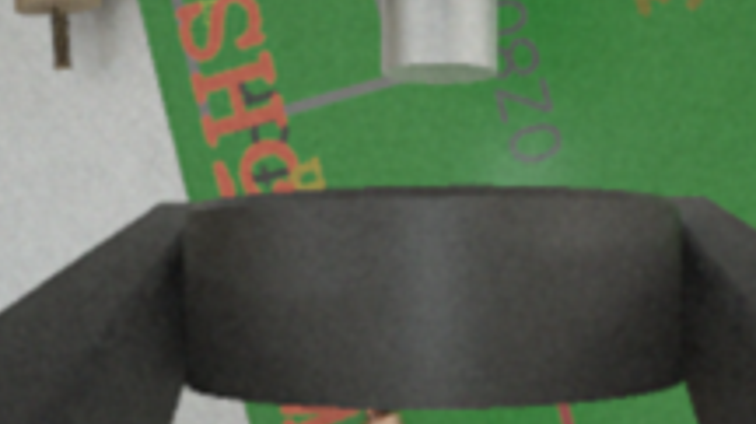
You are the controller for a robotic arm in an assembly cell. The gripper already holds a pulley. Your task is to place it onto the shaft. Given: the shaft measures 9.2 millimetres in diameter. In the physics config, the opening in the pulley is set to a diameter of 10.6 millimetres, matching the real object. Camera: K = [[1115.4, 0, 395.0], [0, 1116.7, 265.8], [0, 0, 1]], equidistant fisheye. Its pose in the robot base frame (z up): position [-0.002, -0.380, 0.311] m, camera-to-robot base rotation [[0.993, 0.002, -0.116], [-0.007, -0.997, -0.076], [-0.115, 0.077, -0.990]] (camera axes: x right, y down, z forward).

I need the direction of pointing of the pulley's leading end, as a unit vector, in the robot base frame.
[-0.01, 1.00, -0.09]

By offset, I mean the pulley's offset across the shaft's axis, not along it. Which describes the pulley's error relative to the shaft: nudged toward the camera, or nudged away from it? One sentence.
It's nudged toward the camera.

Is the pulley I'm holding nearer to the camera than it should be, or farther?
It's nearer than it should be.

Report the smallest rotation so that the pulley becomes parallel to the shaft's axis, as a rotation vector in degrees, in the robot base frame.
[0, 0, -1]

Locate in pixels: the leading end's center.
(432, 204)

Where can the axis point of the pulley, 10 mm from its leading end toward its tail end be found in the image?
(433, 336)

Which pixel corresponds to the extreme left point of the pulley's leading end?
(189, 208)

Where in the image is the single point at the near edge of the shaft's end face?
(439, 62)

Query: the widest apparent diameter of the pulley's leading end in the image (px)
494 px

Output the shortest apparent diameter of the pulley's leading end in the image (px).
34 px

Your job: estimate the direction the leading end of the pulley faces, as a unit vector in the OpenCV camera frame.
[-0.01, -1.00, 0.01]

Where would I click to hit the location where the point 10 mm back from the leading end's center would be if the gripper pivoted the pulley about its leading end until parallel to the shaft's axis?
(431, 336)

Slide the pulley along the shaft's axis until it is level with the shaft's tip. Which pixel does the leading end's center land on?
(432, 66)
